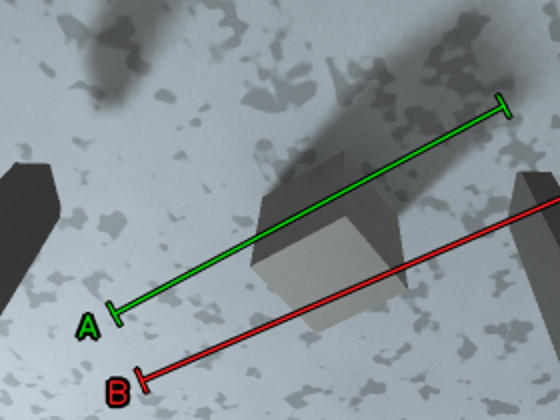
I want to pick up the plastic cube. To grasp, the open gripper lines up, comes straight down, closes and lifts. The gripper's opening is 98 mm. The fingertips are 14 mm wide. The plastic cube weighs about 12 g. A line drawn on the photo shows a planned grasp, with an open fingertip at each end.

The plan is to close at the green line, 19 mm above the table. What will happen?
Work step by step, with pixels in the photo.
Open fingertips: (114, 314) and (503, 106)
Way in: clear.
The fingers overlap it by 5 mm from their tips.
Width at the pads: 23 mm
Once gripped, the pads press on it head-on.
Weight: about 12 g
Center of mass: (330, 240), 10 mm horizontally from the middle of where it's gripped
The pads can hold that.
Answer: It's held firmly, and lifts cleanly.
